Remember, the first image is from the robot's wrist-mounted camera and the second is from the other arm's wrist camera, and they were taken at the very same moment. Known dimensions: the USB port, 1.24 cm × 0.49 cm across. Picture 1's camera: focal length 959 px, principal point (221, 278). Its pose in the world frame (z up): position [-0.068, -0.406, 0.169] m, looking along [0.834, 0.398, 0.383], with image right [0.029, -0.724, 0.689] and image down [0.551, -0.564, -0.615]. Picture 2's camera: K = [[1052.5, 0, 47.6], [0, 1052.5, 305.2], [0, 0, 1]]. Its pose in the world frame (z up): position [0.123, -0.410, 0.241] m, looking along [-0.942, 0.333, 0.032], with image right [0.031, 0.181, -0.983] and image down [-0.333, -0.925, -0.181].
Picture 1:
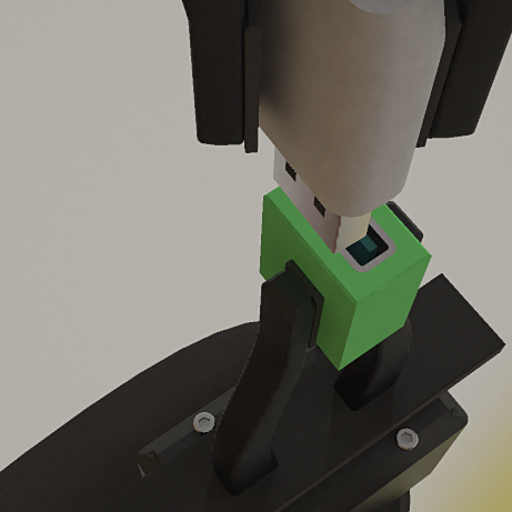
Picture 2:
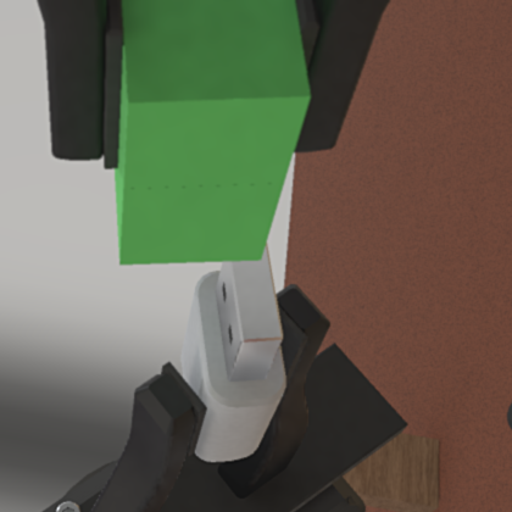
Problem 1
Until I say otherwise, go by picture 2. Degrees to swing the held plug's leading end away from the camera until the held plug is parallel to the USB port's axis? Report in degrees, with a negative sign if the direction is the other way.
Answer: 1

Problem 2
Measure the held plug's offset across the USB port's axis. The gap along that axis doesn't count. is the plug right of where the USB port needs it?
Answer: yes

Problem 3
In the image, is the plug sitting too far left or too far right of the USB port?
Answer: Right

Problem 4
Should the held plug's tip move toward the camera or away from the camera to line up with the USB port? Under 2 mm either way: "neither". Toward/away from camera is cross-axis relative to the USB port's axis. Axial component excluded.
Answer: neither

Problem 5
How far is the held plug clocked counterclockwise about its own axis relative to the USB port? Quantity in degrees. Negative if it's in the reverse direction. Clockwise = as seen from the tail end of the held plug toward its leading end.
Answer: -2

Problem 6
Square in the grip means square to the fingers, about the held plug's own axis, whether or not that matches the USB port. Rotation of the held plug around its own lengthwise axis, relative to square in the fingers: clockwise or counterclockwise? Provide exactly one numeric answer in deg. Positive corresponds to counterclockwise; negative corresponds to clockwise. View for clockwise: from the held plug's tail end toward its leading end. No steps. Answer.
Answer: 31
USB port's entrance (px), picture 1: (346, 223)
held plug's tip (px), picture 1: (318, 206)
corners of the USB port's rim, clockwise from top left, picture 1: (303, 200), (332, 182), (390, 248), (361, 267)
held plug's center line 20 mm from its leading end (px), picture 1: (333, 95)
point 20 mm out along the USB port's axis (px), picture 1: (364, 138)
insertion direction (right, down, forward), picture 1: [0.01, 0.43, 0.90]
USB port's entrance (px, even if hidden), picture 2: (181, 170)
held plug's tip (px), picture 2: (254, 289)
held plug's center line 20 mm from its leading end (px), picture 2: (231, 359)
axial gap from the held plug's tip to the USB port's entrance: 19 mm
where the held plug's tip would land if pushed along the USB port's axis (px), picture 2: (282, 198)
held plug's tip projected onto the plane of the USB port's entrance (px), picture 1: (307, 278)

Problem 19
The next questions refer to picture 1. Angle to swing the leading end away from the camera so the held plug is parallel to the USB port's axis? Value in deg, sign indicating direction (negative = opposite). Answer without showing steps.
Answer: 1
